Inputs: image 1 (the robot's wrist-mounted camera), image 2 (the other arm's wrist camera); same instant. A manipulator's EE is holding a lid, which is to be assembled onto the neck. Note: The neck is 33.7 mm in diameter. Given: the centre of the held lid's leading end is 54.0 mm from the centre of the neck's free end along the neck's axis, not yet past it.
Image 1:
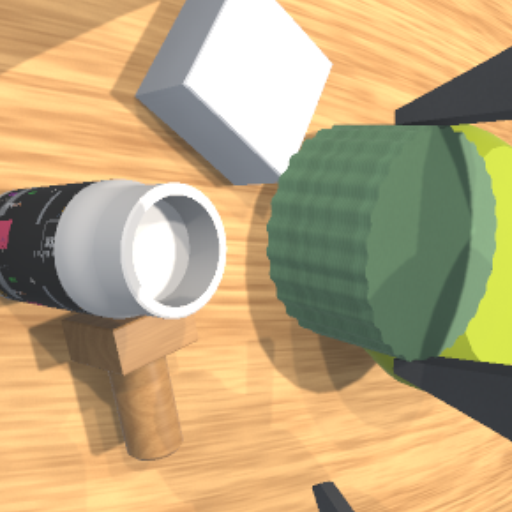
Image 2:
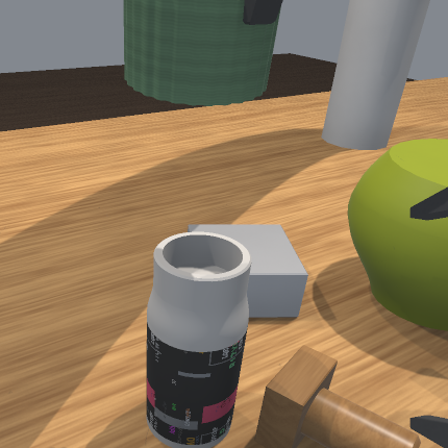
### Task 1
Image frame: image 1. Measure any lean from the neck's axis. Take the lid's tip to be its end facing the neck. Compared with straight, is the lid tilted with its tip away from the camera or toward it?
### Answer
It's tilted with its tip away from the camera.

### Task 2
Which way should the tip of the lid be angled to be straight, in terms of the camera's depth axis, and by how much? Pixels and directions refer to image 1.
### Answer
Toward the camera, 3°

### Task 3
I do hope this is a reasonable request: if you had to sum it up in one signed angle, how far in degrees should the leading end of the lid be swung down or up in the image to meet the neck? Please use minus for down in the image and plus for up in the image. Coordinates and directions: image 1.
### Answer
-6°

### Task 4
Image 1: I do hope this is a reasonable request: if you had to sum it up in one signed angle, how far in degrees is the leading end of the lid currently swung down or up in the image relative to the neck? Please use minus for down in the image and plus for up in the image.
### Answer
+6°

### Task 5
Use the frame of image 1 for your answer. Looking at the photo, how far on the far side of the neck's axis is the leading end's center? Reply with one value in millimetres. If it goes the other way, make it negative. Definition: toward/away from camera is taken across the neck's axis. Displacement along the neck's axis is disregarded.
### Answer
-3.7

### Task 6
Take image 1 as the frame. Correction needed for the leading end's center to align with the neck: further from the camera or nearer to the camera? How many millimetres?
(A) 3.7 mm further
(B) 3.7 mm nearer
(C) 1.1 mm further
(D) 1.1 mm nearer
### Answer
A

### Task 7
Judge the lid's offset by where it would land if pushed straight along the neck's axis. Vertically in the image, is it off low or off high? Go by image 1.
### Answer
High

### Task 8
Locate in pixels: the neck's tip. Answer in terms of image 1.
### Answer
(178, 251)

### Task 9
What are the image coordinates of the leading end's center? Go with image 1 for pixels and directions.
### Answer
(342, 230)

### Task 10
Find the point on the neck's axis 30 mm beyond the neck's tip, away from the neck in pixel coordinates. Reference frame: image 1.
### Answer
(265, 254)

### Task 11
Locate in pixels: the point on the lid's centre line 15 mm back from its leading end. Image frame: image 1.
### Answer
(404, 239)

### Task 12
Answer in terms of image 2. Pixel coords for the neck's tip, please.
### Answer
(202, 253)

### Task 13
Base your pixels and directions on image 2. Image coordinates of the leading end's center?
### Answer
(195, 79)

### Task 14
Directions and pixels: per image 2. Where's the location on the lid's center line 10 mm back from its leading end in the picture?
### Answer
(198, 39)

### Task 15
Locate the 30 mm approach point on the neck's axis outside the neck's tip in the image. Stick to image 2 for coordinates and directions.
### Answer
(210, 167)

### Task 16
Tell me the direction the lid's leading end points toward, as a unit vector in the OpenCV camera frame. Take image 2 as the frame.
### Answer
[-0.05, 0.73, 0.68]

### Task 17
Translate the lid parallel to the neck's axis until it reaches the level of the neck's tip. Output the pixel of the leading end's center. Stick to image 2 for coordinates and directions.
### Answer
(185, 249)

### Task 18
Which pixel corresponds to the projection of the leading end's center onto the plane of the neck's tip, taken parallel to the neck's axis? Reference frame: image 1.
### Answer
(166, 230)
